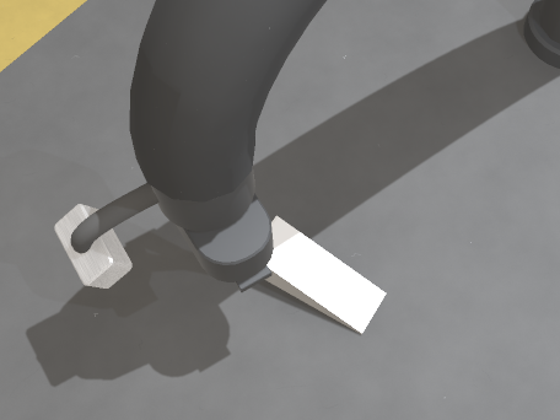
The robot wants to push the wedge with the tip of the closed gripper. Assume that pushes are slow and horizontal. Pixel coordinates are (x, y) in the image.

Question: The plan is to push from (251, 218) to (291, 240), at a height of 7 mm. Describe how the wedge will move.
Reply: It slides, and turns clockwise by about 15° (seen from above).
